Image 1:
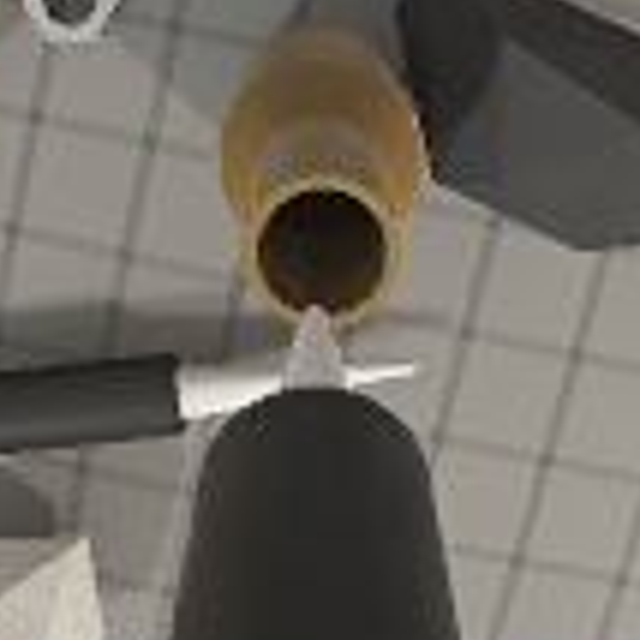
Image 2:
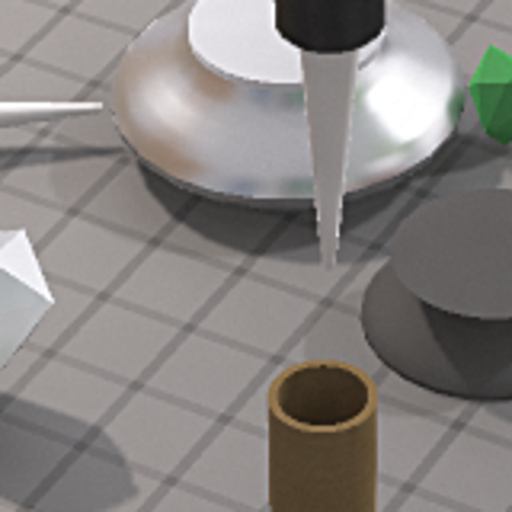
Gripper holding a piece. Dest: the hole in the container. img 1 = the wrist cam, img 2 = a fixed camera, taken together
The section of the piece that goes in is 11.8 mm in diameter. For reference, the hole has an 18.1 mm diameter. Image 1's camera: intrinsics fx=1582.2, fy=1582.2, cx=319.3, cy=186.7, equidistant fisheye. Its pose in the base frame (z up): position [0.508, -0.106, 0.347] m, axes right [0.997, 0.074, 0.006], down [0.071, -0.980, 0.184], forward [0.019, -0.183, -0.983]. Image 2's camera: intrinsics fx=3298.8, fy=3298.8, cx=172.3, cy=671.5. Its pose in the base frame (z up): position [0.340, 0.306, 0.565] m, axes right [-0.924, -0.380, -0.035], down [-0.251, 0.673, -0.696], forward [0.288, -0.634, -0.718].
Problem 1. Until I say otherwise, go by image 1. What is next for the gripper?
It's lined up and straight, so guide it straight in.
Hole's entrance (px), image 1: [322, 253]
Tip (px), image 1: [314, 315]
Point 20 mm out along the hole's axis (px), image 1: [323, 289]
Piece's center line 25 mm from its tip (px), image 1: [314, 382]
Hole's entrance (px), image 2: [322, 395]
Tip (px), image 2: [328, 266]
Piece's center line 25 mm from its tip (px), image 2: [329, 159]
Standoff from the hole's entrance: 33 mm
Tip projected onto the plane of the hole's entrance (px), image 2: [328, 396]
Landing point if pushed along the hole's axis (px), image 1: [313, 253]
